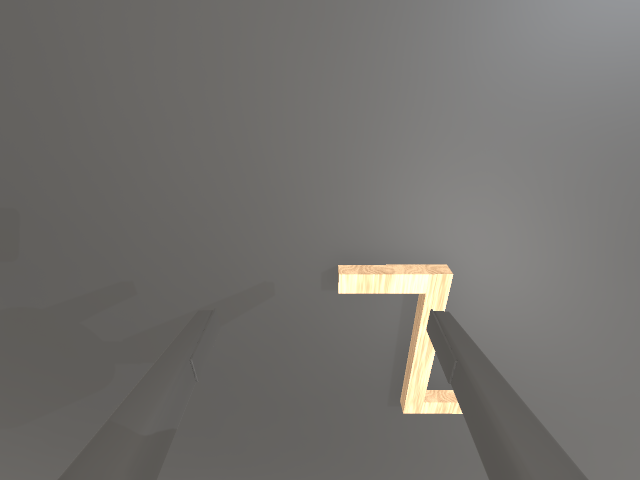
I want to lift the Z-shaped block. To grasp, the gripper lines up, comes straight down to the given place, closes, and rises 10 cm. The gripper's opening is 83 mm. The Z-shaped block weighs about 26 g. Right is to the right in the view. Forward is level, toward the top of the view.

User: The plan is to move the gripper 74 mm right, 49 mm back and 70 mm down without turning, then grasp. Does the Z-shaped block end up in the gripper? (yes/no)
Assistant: yes

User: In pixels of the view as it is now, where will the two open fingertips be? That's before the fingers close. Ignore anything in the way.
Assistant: (370, 302) and (493, 303)

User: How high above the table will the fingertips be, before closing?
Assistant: 8 mm

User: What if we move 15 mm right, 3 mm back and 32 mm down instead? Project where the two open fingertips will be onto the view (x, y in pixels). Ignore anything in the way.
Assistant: (269, 278) and (437, 278)

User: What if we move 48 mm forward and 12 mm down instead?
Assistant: (207, 192) and (440, 192)

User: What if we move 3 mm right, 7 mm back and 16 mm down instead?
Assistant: (239, 305) and (422, 305)

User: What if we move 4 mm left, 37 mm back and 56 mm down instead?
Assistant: (249, 301) and (384, 302)
